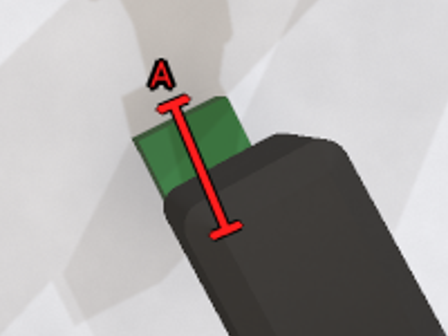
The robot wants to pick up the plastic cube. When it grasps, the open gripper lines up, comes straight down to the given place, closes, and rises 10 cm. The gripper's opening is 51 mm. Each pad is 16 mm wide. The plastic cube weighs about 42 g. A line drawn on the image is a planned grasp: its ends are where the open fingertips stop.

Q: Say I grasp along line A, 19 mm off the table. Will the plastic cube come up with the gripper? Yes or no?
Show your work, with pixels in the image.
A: Open fingertips: (173, 104) and (226, 230)
Way in: clear.
The fingers overlap it by 17 mm from their tips.
Width at the pads: 36 mm
Once gripped, the pads press on it head-on.
Weight: about 42 g
Center of mass: (199, 161), 1 mm horizontally from the middle of where it's gripped
The pads can hold that.
Answer: Yes
